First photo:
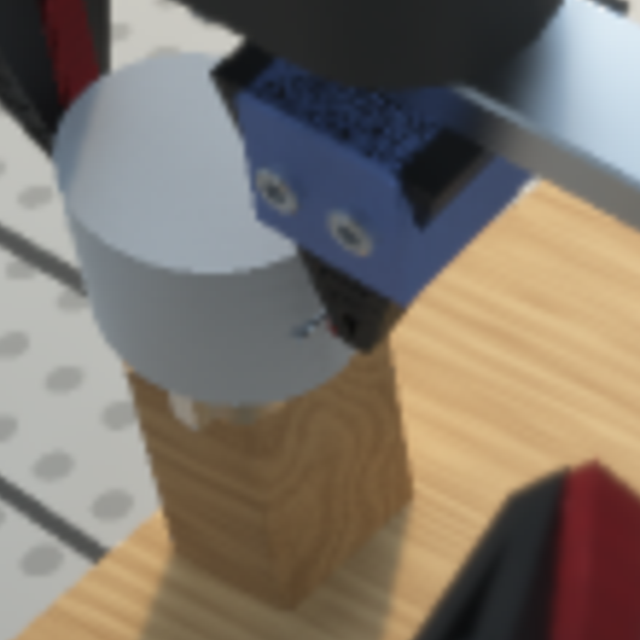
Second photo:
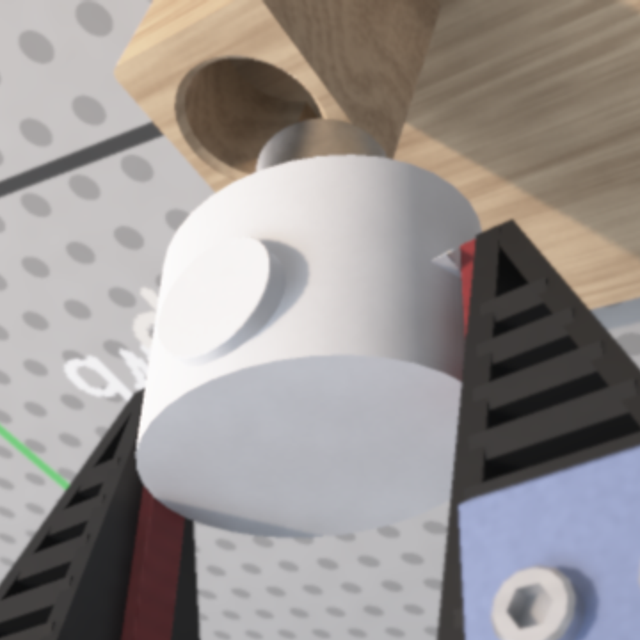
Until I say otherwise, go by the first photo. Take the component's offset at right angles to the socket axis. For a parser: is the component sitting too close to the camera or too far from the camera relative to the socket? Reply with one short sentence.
It is too close to the camera.

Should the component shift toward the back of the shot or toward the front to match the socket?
Toward the back

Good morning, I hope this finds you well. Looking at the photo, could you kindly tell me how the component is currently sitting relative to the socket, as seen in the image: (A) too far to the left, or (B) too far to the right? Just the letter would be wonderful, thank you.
A

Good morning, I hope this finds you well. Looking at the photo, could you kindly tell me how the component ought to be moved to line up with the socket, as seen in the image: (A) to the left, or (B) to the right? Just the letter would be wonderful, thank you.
B

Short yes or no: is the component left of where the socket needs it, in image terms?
Yes

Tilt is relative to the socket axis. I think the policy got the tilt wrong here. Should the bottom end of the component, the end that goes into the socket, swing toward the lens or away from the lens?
toward
